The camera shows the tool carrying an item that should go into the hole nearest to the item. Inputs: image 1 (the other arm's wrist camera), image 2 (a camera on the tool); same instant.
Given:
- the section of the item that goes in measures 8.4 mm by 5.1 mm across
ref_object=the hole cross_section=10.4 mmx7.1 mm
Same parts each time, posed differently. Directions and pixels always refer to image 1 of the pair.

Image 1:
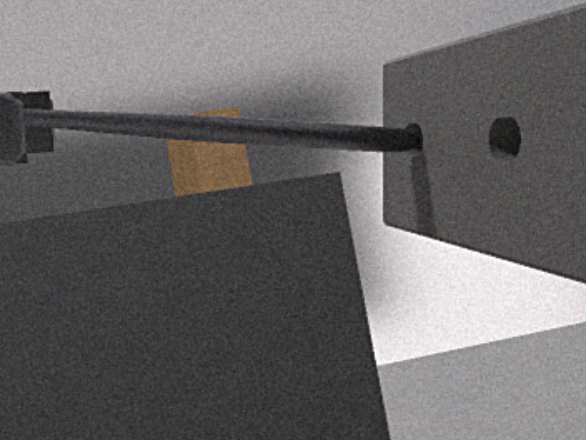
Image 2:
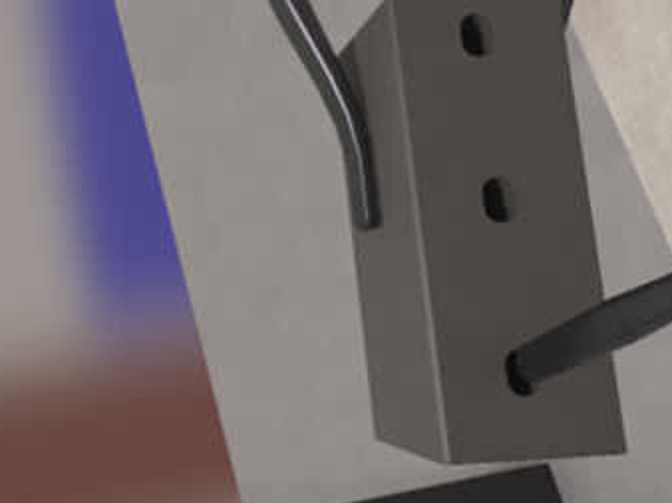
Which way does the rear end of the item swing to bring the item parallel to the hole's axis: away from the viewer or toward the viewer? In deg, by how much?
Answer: 11° away

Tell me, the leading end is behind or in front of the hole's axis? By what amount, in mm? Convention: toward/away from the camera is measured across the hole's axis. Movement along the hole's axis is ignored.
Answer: 1.4 mm in front

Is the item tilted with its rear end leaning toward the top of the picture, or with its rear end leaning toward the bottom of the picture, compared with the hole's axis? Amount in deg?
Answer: 3° up
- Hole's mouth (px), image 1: x=412, y=140
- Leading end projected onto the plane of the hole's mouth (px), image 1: x=415, y=141
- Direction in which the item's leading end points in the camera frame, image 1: [0.98, 0.06, 0.19]

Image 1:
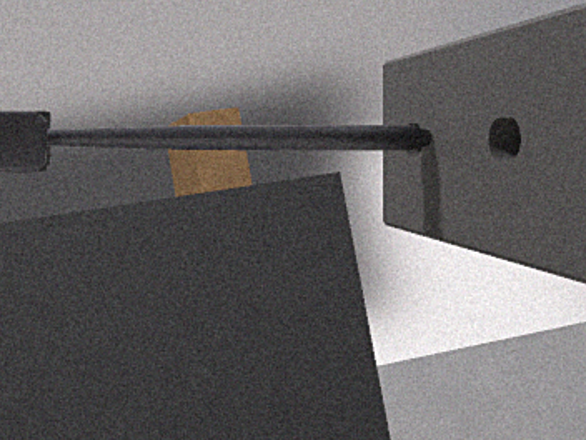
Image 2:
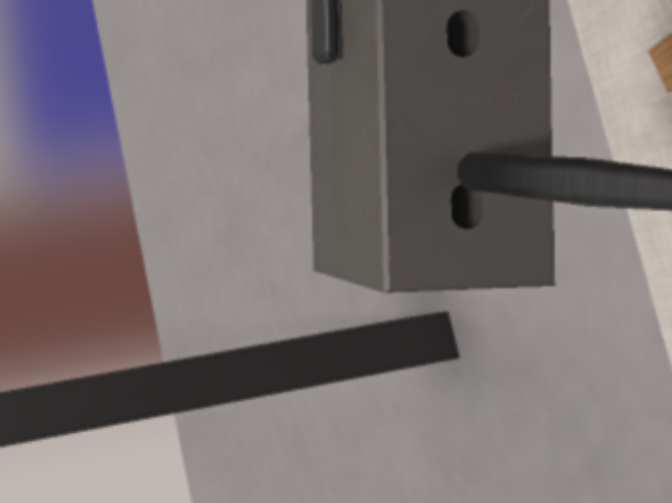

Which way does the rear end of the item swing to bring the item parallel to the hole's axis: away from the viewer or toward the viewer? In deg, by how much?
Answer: 3° toward

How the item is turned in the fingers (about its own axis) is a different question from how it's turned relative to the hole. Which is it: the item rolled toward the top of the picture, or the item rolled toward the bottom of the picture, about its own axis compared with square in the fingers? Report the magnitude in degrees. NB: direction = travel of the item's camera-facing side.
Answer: 0°

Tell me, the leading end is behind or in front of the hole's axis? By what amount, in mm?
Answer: 8.0 mm in front

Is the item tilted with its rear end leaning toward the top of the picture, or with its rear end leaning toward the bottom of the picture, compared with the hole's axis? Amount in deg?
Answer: 0°
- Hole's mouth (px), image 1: x=412, y=140
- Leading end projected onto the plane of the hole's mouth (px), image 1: x=428, y=137
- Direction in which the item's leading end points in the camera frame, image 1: [1.00, 0.00, -0.06]
